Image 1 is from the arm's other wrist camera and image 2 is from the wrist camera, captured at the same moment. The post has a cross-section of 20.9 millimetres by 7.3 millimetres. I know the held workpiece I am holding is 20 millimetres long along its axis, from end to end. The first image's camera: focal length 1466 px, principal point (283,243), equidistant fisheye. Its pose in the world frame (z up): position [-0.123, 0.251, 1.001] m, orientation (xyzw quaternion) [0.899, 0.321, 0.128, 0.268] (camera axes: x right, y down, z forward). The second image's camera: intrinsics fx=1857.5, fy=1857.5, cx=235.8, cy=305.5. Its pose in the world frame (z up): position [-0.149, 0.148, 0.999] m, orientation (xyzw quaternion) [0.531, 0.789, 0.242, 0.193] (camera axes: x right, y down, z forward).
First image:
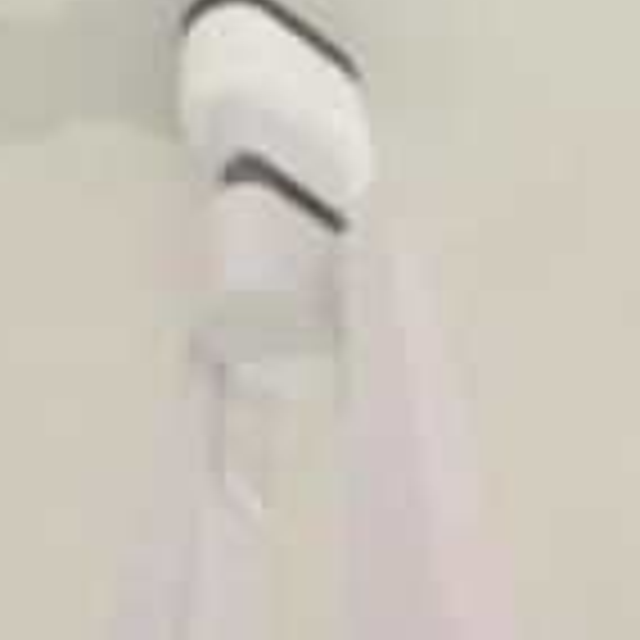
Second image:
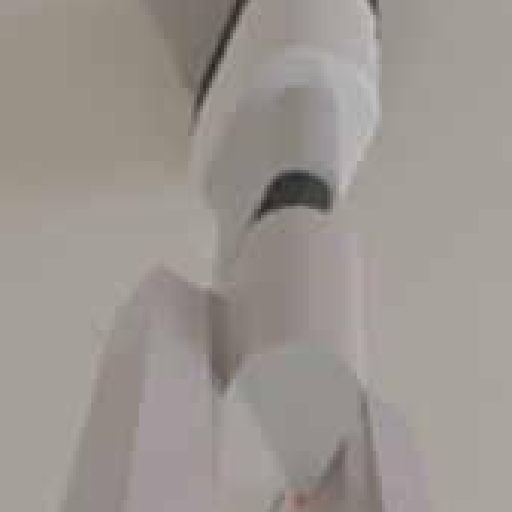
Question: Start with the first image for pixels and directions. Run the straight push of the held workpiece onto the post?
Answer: Yes. It's lined up and straight, so push it straight on.
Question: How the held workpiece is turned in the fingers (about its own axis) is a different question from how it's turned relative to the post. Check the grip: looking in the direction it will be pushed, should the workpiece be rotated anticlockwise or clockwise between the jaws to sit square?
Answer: It should be rotated clockwise between the jaws.
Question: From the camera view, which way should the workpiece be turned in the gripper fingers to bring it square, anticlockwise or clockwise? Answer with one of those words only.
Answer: clockwise
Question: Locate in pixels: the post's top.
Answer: (285,204)
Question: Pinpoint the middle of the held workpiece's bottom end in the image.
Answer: (290,252)
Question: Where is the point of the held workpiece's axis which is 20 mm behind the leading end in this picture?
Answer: (302,360)
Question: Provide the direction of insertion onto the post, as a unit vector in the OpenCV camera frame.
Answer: [-0.06, -0.56, 0.82]
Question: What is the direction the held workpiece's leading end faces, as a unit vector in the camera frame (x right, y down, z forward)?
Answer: [-0.06, -0.56, 0.82]
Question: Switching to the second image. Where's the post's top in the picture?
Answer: (274,247)
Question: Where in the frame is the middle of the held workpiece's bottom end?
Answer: (271,311)
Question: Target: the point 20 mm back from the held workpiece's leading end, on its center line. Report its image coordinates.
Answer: (264,453)
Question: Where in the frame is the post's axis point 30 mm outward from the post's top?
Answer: (263,449)
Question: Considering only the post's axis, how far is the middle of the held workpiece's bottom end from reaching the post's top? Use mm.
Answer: 10.5 mm
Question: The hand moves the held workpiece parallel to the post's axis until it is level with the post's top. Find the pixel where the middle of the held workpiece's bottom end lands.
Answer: (274,247)
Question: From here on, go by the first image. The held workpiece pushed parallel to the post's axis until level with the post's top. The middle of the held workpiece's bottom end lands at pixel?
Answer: (285,204)
